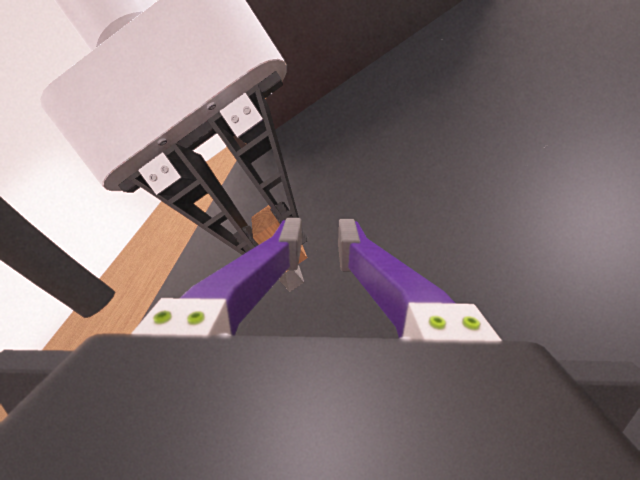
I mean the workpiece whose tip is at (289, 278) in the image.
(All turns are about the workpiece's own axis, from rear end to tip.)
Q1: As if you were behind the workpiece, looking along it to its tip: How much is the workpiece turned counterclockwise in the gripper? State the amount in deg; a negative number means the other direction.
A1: 0
